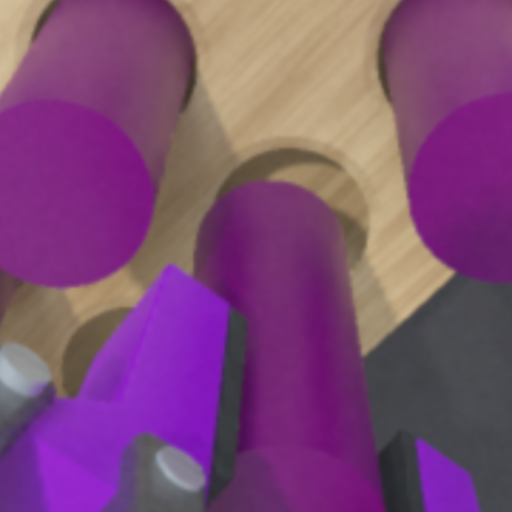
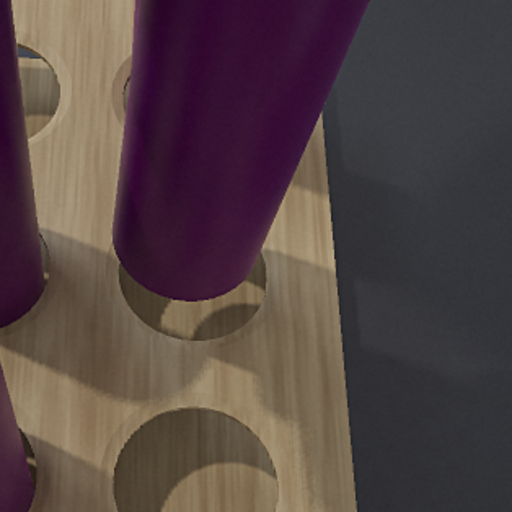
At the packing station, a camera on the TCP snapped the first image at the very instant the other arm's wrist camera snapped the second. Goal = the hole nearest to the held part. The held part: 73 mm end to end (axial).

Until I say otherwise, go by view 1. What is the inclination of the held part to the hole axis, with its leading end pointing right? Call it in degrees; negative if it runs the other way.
-2
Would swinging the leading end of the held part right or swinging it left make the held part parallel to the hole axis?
Right
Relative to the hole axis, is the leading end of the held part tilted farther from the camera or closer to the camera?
Closer
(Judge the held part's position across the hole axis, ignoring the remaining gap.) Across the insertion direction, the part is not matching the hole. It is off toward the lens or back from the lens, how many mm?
Toward the lens, 1 mm.
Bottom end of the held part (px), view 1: (270, 252)
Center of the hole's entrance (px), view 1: (289, 228)
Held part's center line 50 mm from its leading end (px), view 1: (276, 424)
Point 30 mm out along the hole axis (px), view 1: (287, 307)
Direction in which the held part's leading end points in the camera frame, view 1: [-0.02, -0.52, 0.86]
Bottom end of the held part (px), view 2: (185, 235)
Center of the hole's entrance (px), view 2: (193, 270)
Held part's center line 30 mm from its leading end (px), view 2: (226, 86)
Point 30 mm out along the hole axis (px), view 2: (220, 147)
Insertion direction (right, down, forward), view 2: [-0.04, 0.37, 0.93]
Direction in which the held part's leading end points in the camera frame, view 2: [-0.09, 0.37, 0.92]
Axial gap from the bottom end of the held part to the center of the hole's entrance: 12 mm
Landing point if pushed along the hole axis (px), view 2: (178, 277)
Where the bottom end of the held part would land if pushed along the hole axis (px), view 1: (271, 223)
